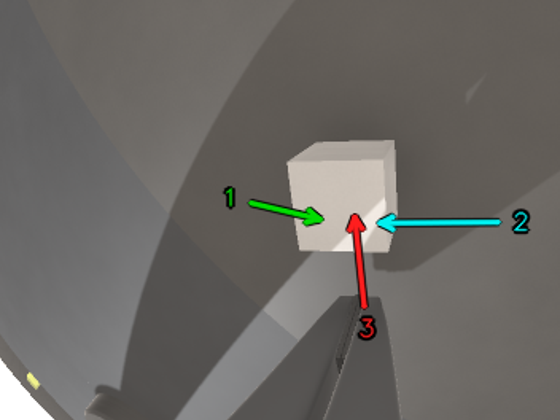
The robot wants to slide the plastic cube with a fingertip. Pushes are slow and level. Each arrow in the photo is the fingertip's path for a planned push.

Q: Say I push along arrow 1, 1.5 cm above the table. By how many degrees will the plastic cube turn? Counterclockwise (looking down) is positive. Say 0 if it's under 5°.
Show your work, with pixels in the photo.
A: The push goes from (251, 203) to (319, 219).
In the photo, it goes mostly right.
The center of mass is at (348, 192).
The push's line passes below the center of mass.
Pushing right, below the center of mass, turns it counterclockwise.
Answer: 22
